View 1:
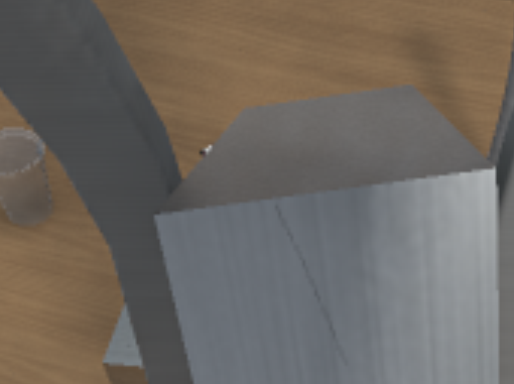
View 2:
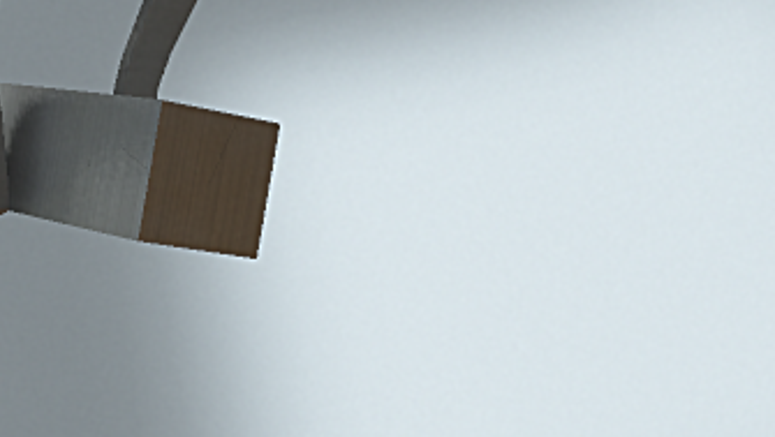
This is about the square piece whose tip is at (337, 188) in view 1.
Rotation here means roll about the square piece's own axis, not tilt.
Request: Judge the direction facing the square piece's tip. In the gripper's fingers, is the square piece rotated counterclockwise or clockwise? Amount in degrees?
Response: clockwise, 6°

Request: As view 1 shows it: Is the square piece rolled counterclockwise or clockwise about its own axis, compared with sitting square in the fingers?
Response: counterclockwise

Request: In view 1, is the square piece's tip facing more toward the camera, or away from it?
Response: away

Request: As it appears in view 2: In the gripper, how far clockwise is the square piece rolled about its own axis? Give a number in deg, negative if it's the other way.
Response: 6

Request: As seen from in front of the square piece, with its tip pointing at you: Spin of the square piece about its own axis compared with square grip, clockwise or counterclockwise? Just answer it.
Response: clockwise
